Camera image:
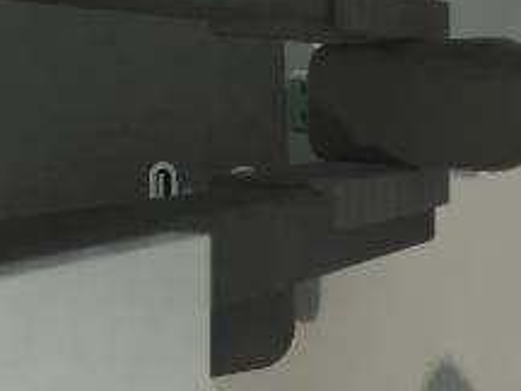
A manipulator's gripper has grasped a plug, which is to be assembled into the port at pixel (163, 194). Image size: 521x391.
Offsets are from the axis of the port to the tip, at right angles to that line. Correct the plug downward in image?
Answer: Yes
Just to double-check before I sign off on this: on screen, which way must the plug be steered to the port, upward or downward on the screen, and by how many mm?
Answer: Downward, 11 mm
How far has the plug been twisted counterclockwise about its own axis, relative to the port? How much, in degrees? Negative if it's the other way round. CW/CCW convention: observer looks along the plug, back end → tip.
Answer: 2
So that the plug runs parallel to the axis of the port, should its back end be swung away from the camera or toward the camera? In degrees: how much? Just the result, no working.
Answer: Toward, 6 deg
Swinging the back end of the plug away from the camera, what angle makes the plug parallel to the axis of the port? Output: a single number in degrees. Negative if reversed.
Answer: -6
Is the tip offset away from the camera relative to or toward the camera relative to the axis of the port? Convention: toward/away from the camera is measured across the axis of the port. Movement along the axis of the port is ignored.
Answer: Away
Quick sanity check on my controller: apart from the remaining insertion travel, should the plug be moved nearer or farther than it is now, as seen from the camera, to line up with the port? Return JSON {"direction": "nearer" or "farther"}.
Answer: {"direction": "nearer"}
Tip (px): [294, 102]
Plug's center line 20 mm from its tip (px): [402, 103]
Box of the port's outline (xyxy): [155, 168, 171, 221]
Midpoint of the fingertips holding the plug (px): [393, 102]
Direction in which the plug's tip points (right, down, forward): [-0.74, 0.00, 0.67]
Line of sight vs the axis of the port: 26 deg
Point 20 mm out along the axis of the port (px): [226, 189]
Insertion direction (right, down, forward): [-0.66, 0.11, 0.74]
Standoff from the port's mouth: 38 mm
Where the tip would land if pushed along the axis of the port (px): [163, 127]
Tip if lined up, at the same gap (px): [295, 184]
